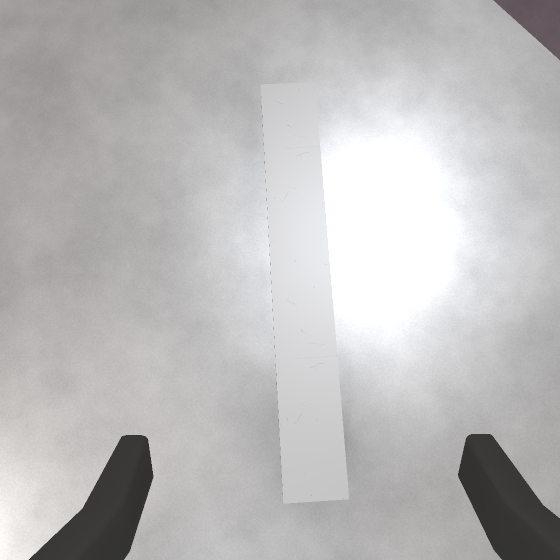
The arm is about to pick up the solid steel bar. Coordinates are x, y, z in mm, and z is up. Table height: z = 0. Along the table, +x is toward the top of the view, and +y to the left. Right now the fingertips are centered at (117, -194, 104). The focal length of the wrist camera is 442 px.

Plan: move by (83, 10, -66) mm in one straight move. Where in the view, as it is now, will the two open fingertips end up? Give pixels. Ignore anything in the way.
(176, 250) and (370, 251)

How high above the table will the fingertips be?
38 mm

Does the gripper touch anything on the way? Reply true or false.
false

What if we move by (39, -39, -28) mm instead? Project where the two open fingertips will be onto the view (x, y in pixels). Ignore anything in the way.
(277, 337) and (523, 337)

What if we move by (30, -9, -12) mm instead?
(190, 357) and (464, 357)
